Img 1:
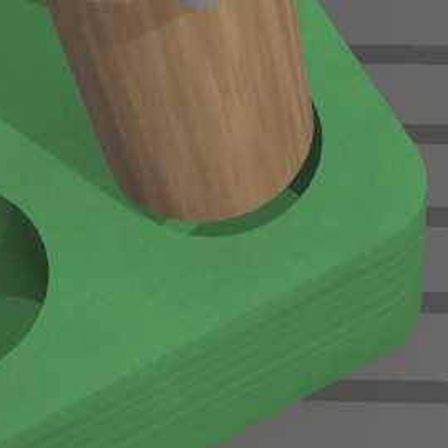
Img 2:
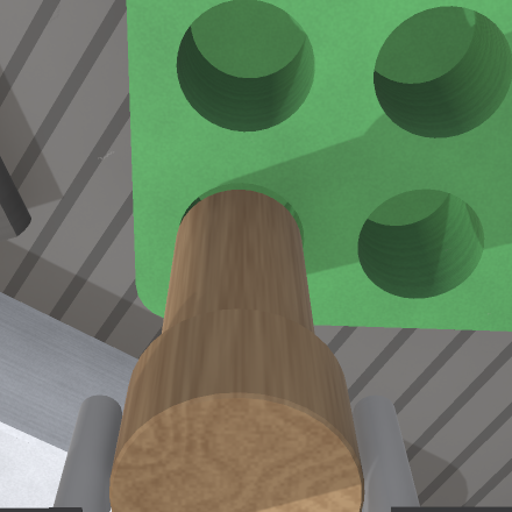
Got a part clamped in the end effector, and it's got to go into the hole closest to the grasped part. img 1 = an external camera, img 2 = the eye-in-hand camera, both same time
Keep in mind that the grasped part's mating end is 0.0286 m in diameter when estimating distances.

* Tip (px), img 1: (207, 127)
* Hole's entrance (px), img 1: (215, 141)
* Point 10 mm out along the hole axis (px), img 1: (208, 102)
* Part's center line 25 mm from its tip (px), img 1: (178, 19)
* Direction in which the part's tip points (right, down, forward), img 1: [0.07, 0.38, 0.92]
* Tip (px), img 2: (238, 246)
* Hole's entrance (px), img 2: (241, 239)
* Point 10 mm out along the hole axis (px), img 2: (239, 262)
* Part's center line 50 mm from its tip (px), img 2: (238, 386)
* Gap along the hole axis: 4.9 mm
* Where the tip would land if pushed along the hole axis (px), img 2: (239, 236)
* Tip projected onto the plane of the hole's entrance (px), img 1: (210, 146)
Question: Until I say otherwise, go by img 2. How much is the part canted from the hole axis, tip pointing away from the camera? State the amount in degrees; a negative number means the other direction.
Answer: 2
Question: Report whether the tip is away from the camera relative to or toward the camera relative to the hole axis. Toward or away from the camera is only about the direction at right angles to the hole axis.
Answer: Toward
